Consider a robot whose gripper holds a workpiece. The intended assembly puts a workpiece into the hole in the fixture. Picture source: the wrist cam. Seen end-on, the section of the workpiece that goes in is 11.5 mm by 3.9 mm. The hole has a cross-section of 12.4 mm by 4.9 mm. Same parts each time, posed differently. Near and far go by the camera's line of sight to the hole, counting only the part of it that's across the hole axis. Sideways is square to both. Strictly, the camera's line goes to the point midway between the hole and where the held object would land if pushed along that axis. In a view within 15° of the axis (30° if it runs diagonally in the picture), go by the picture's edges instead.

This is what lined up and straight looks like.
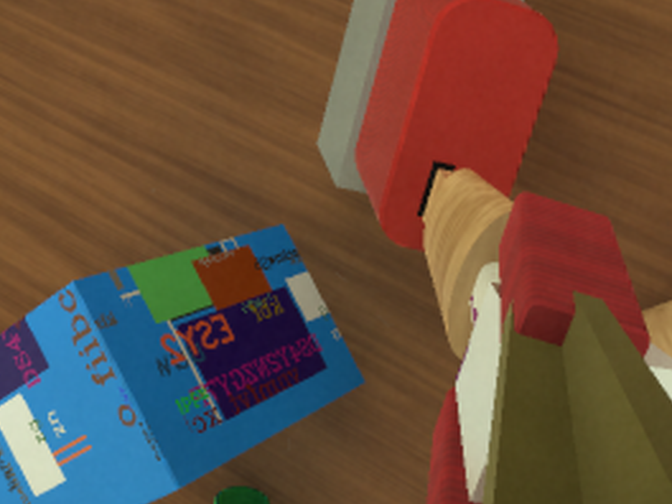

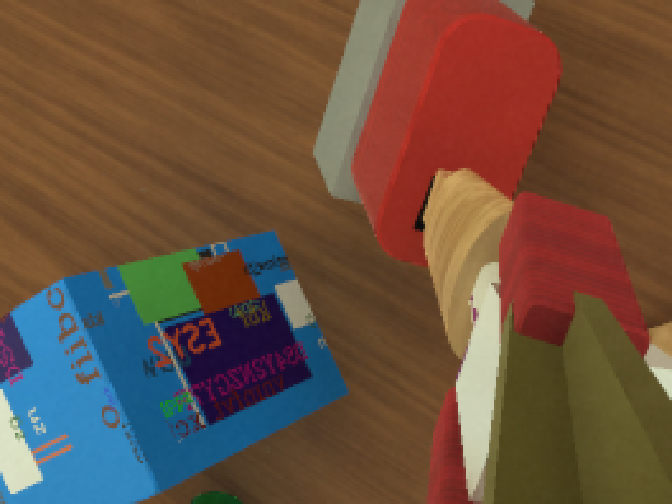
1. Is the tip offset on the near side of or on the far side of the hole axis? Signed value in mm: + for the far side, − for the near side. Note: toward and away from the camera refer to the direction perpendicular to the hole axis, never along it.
-2
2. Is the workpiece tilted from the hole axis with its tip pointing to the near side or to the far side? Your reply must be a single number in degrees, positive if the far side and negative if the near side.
0
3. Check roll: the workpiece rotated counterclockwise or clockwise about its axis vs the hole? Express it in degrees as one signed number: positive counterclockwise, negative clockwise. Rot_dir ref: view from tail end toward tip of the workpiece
3
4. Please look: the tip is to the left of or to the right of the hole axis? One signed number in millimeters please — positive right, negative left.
2
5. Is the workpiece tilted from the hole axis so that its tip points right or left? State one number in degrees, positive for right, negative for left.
0
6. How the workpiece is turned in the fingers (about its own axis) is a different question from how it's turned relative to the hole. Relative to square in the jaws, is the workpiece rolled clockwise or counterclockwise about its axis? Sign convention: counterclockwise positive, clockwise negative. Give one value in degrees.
0
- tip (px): (438, 195)
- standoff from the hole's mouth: 1 mm

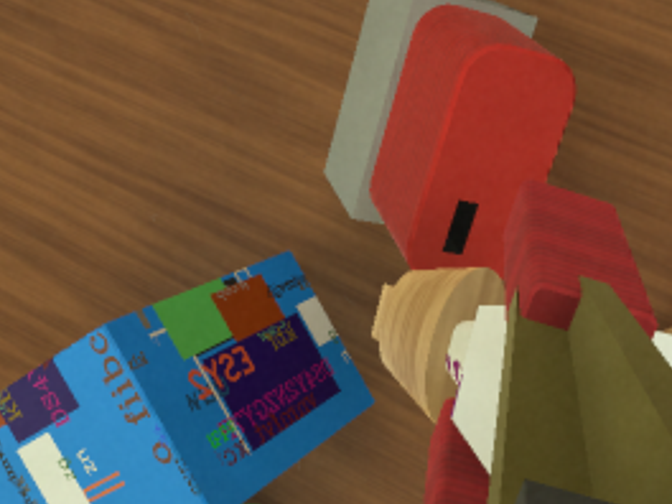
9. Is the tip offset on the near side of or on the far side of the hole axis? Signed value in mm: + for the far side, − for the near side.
4
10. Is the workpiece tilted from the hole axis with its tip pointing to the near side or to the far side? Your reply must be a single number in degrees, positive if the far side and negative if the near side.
14
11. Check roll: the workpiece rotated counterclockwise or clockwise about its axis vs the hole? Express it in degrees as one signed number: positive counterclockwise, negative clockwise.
-5
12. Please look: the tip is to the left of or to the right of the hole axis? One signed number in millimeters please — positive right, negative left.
-23
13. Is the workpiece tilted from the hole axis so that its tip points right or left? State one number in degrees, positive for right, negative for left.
-15
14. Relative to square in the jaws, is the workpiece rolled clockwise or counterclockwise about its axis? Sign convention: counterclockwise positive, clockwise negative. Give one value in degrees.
-5
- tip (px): (385, 311)
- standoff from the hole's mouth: 8 mm

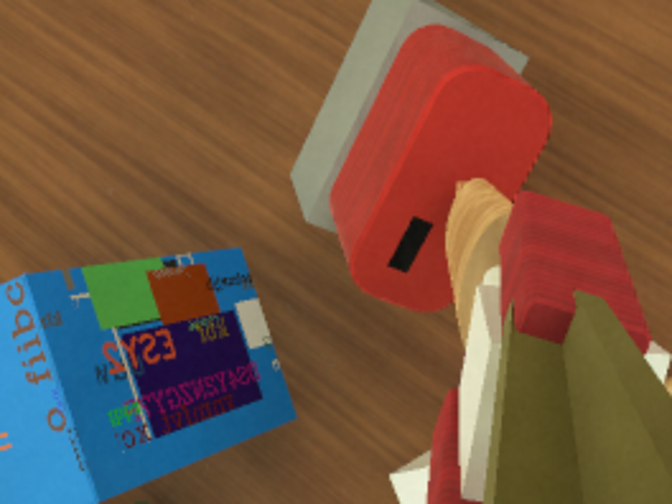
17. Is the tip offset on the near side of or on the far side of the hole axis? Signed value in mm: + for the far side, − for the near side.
-2
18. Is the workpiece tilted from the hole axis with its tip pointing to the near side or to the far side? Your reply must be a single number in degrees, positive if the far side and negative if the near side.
5
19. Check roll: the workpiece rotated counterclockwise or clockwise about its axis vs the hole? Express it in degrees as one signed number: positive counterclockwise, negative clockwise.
19
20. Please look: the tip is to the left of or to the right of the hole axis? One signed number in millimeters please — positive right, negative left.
13
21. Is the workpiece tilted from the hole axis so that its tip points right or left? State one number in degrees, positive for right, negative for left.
3
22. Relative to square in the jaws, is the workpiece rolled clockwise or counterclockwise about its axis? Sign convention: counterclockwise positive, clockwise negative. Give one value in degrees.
8
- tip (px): (462, 207)
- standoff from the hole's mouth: 1 mm

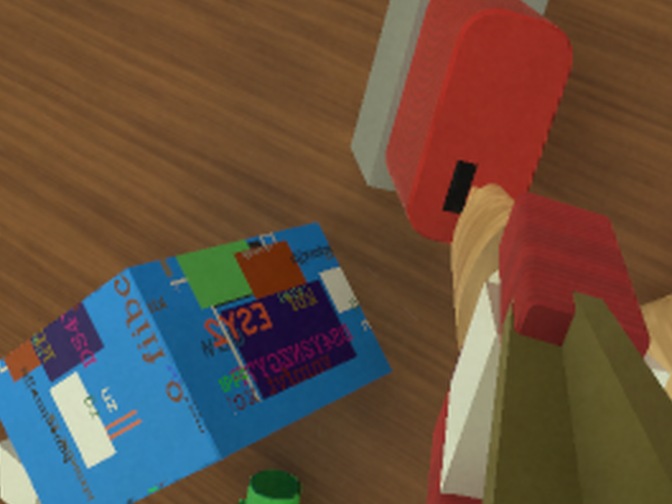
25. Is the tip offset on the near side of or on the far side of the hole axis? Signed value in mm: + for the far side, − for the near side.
-2
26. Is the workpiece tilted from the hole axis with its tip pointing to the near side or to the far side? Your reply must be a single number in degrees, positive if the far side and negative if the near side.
5
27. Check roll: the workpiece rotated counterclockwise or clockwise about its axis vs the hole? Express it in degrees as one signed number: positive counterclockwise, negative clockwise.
0
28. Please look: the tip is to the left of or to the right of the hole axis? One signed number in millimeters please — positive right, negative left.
0
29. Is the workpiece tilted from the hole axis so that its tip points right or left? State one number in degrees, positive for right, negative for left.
4
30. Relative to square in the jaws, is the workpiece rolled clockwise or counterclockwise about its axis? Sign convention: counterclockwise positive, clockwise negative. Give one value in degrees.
0
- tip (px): (472, 213)
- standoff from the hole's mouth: 18 mm

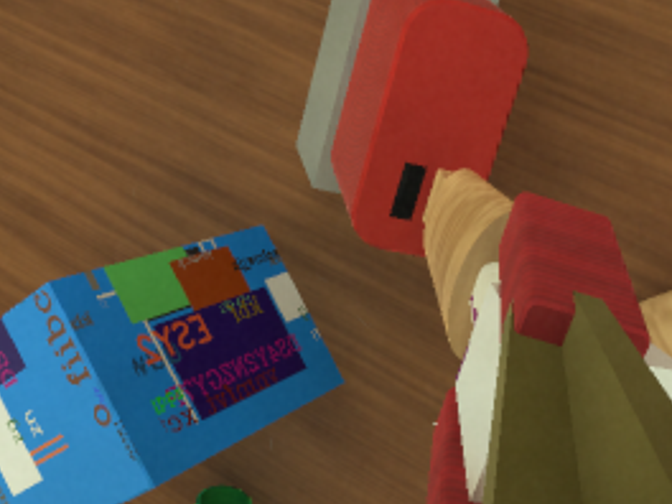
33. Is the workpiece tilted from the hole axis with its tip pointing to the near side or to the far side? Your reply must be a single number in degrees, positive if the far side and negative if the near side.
0
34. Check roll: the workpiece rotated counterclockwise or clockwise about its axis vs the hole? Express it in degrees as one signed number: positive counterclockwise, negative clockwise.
0
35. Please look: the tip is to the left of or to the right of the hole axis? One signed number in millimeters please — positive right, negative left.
5
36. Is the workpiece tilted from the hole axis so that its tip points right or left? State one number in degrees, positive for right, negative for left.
0
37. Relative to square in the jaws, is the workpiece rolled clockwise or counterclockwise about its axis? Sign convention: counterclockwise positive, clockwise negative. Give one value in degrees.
0
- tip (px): (438, 195)
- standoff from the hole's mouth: 5 mm

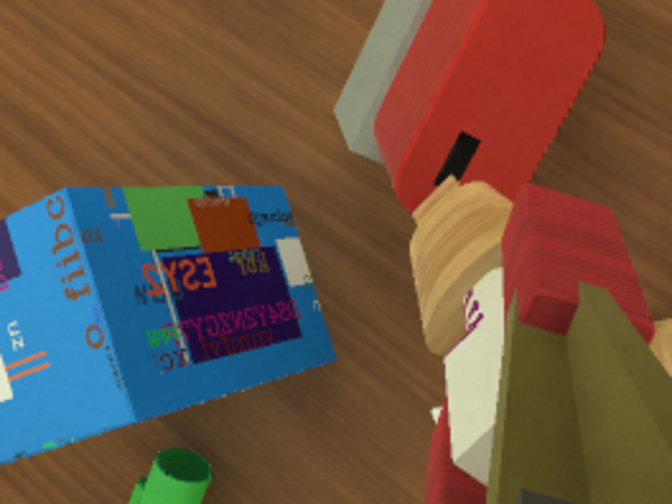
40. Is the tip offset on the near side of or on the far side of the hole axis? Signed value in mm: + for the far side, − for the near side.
5
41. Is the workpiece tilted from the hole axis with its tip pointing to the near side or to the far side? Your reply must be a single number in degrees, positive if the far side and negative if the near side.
-1
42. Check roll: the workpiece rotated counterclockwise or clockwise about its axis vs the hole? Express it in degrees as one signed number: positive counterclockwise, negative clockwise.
-18
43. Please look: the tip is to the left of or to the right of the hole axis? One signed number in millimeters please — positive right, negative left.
-7
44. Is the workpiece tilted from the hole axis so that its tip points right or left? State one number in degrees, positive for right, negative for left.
-2
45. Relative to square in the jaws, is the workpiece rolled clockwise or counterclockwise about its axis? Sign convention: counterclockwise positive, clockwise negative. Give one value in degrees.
-29
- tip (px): (437, 199)
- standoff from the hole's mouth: 0 mm

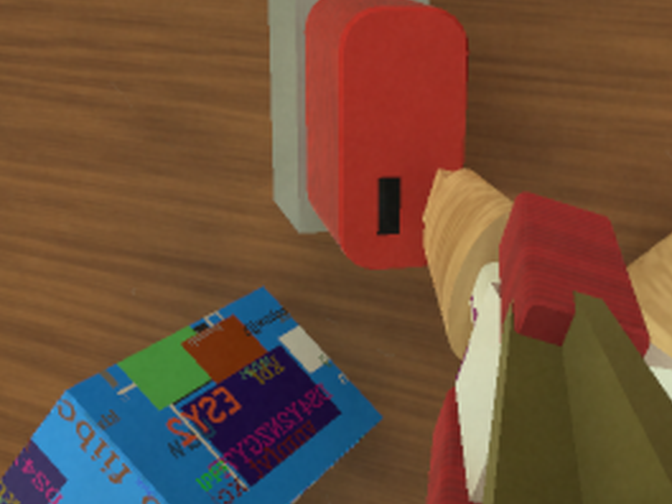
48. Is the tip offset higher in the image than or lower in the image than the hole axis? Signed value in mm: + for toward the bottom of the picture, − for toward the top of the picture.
-3
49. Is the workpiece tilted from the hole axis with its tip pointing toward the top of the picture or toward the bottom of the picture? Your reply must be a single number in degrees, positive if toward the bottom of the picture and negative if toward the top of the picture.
-6
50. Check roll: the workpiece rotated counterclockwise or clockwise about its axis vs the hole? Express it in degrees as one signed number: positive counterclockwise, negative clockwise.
-13
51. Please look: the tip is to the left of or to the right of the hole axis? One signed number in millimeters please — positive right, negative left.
9
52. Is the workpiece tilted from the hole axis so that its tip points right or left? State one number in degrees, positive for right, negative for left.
5
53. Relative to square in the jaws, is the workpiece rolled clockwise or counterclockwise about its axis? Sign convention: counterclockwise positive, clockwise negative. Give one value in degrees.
0
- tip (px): (438, 195)
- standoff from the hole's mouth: 5 mm
